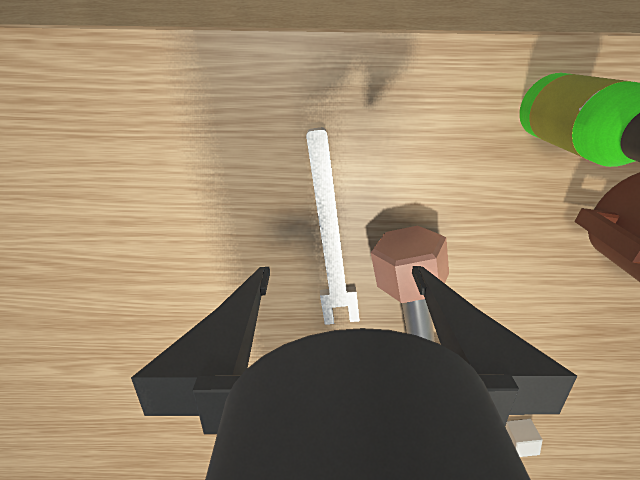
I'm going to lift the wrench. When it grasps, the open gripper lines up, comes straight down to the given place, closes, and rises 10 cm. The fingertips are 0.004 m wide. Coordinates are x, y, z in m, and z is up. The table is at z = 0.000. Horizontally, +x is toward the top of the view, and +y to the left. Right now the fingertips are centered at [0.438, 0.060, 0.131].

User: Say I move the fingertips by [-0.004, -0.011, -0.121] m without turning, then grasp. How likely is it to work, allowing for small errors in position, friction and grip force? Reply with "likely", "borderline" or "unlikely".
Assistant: borderline

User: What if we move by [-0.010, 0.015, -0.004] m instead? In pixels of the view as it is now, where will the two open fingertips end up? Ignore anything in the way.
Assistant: [242, 281] and [378, 281]

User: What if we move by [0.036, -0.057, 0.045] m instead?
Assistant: [415, 254] and [622, 254]

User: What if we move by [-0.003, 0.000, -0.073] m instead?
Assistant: [283, 214] and [387, 214]
